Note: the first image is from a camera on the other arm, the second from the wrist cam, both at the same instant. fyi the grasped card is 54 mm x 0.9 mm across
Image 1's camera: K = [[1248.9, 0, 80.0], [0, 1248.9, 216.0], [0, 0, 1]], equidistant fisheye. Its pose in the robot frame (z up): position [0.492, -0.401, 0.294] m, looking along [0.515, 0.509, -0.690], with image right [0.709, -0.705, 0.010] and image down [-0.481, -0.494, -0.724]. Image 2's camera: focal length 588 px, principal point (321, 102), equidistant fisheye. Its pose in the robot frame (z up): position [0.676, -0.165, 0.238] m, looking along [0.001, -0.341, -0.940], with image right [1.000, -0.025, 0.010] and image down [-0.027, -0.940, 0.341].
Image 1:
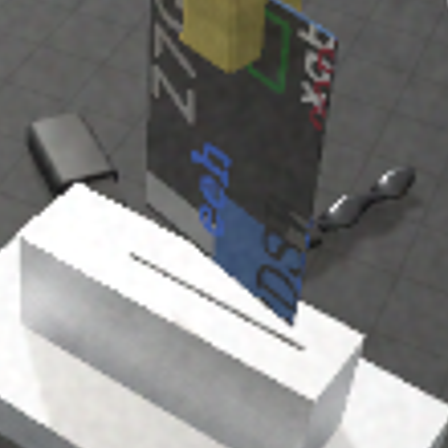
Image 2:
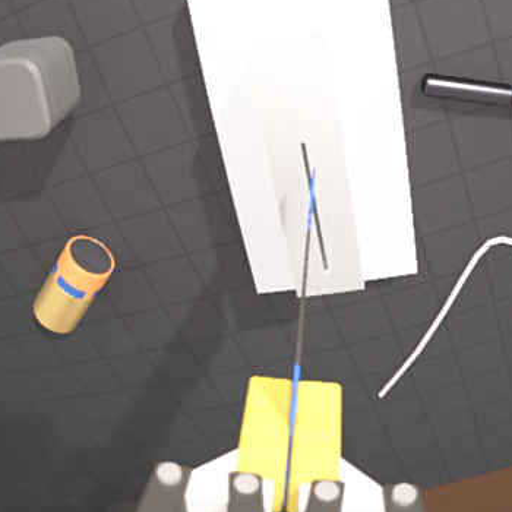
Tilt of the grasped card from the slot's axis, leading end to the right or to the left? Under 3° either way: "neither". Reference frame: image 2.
neither

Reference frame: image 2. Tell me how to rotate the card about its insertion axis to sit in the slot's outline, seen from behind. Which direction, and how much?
Counterclockwise, 14 degrees

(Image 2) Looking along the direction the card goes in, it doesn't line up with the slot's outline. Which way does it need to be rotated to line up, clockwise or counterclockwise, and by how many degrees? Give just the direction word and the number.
counterclockwise 14

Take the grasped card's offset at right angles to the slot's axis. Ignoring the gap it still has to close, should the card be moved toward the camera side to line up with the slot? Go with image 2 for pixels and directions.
Yes

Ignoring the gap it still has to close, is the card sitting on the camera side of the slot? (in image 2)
No

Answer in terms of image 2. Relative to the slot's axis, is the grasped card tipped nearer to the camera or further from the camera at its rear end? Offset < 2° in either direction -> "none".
none
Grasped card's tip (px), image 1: (216, 264)
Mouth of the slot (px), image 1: (214, 300)
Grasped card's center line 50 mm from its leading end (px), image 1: (229, 111)
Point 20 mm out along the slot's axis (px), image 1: (221, 245)
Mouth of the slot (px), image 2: (315, 211)
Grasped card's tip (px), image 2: (307, 238)
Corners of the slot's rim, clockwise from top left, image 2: (300, 145), (305, 144), (328, 270), (324, 270)
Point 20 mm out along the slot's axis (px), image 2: (315, 242)
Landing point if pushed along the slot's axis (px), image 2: (308, 214)
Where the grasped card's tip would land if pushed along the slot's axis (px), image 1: (211, 307)
